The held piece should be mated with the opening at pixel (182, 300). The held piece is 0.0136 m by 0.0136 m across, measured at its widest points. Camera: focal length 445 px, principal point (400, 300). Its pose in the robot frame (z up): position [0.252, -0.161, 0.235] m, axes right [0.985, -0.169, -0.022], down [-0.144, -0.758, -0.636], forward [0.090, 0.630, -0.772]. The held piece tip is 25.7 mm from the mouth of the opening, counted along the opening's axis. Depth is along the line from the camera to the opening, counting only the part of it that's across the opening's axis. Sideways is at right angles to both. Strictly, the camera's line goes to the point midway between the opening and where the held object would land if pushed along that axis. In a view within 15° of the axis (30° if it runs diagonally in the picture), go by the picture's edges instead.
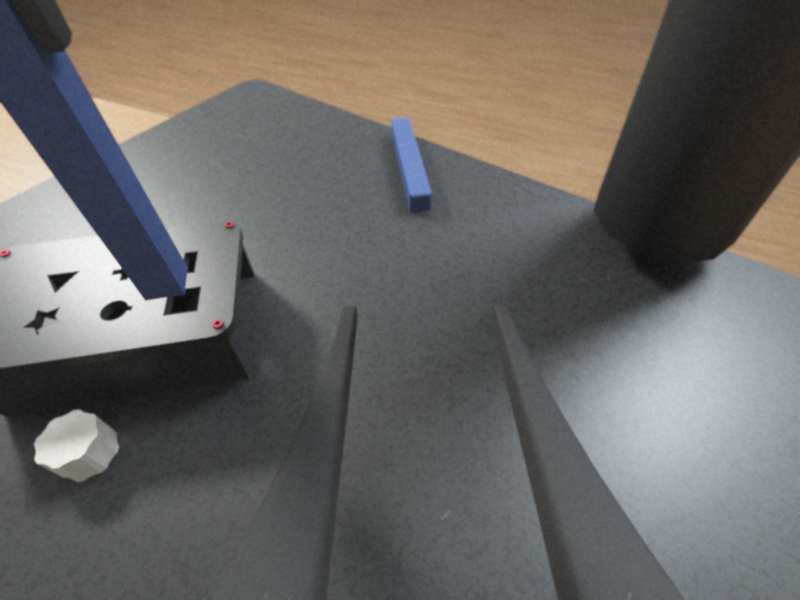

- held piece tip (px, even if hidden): (168, 285)
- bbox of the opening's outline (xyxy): [162, 286, 201, 316]
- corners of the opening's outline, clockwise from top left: (168, 290), (201, 286), (197, 311), (162, 316)
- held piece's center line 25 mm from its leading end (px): (135, 234)
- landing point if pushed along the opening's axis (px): (194, 326)
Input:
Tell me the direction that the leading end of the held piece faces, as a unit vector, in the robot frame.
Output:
[0.00, 0.00, -1.00]
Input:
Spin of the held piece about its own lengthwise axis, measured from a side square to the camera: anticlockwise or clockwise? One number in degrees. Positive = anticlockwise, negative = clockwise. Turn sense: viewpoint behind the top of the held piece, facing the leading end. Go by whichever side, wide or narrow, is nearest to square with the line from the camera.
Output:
-27
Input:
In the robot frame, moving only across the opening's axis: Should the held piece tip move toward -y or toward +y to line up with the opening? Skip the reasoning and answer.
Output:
+y
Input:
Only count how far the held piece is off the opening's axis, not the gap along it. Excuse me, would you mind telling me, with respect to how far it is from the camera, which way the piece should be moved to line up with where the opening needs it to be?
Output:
Farther from the camera
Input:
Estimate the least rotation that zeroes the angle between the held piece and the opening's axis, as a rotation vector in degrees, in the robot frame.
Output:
[0, 0, 0]
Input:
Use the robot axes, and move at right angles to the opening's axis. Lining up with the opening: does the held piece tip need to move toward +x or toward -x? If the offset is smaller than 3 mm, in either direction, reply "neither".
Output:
-x
